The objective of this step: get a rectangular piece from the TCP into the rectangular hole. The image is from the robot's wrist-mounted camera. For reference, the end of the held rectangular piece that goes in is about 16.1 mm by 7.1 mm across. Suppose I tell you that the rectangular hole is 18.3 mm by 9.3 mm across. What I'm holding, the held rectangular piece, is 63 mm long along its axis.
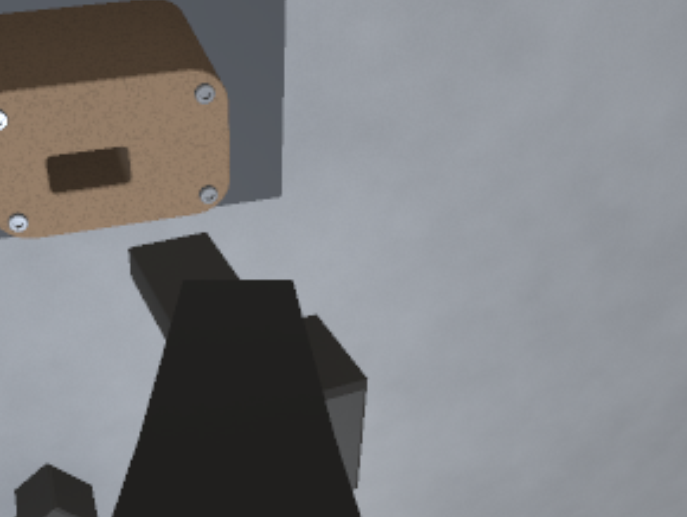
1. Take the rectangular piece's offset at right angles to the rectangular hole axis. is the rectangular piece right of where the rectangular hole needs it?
yes
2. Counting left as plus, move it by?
10.4 mm
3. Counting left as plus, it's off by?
-10.4 mm
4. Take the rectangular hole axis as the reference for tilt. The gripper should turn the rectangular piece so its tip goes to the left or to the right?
So the tip goes to the right.
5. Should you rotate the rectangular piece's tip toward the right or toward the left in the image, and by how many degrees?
Toward the right, 7°
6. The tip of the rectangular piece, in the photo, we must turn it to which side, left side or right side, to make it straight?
right
